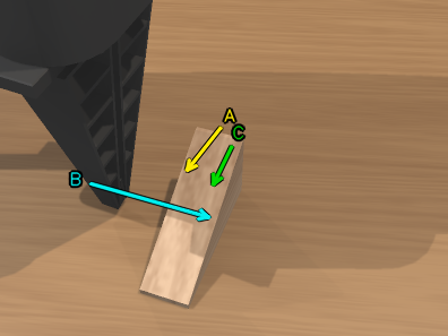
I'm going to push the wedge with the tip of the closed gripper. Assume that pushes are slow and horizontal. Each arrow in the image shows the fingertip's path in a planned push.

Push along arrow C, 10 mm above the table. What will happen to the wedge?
It slides along with almost no turn.
